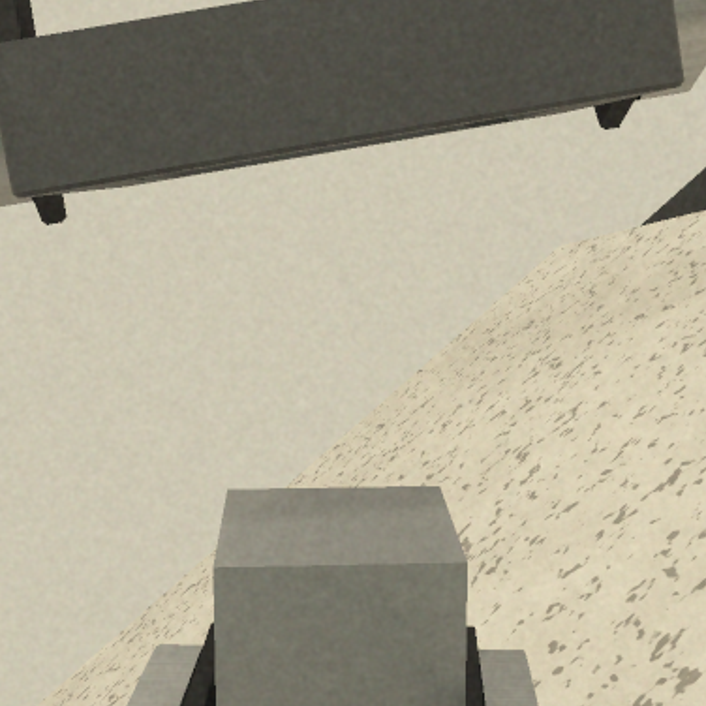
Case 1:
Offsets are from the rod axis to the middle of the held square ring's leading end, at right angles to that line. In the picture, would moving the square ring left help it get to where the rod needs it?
Yes
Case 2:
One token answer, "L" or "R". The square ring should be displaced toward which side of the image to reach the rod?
L
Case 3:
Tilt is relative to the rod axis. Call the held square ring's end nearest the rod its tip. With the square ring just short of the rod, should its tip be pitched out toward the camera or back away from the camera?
Back away from the camera
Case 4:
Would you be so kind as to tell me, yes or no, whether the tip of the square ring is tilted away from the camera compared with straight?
No
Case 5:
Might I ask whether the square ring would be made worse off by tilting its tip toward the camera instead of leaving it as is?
Yes
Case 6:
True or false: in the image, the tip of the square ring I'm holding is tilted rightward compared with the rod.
True
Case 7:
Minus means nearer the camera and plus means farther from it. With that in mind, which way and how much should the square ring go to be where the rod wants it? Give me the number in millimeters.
+8.2 mm
